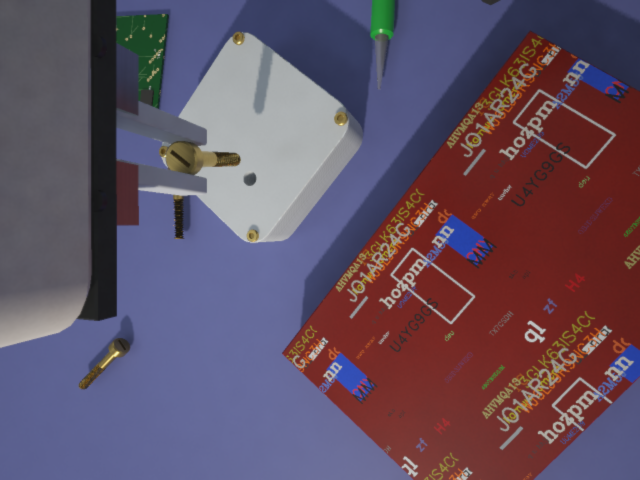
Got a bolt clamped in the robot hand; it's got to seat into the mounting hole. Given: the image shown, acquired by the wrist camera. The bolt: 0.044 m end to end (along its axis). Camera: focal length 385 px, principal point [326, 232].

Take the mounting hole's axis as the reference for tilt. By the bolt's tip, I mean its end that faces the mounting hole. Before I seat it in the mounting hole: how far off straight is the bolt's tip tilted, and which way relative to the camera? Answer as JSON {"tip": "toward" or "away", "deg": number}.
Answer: {"tip": "away", "deg": 11}
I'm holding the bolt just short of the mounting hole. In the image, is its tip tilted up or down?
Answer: Up
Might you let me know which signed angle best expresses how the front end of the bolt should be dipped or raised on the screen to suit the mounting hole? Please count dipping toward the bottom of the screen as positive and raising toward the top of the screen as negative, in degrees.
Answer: +7°
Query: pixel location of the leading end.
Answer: [234, 159]
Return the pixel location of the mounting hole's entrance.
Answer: [249, 178]
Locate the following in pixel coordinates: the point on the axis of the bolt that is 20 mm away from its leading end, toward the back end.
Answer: [213, 159]
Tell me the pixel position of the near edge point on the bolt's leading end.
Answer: [240, 161]
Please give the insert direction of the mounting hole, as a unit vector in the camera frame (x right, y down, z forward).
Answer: [0.31, 0.00, 0.95]
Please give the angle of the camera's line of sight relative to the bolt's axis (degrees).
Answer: 23
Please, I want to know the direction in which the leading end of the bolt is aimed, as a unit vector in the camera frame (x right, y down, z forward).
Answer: [0.17, -0.18, 0.97]
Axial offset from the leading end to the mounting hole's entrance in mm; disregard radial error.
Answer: 17 mm
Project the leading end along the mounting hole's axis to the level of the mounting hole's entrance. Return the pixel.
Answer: [254, 165]
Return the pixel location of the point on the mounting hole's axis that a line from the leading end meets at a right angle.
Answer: [230, 173]
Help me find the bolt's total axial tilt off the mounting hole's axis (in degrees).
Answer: 13
